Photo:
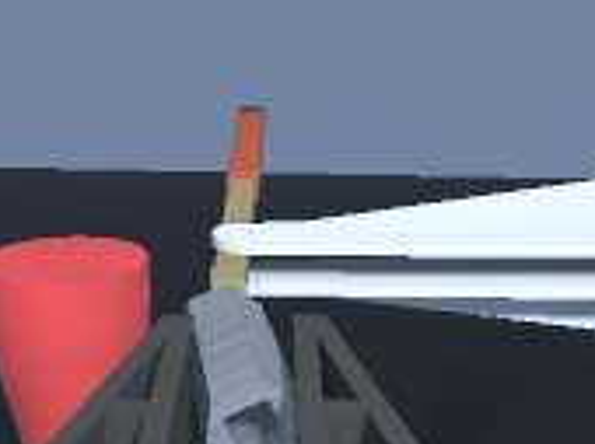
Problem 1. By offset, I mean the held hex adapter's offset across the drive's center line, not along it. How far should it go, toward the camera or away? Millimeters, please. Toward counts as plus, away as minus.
-3 mm
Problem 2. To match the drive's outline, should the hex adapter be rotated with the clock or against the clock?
with
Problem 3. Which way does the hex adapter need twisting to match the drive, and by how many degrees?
Clockwise, 22.0°
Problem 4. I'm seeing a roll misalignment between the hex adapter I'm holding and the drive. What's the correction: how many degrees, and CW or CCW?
22.0° CW
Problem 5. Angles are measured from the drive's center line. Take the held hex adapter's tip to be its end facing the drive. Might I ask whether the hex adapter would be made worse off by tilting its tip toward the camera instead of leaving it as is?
No
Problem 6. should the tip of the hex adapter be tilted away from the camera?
no
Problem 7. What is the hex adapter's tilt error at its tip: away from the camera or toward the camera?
The tip is off by 2.1° away from the camera.
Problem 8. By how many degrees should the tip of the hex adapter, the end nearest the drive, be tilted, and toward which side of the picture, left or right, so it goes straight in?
9.7° to the right
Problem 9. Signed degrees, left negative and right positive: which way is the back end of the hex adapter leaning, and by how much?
+9.7°
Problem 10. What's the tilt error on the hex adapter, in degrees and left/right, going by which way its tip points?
9.7° left
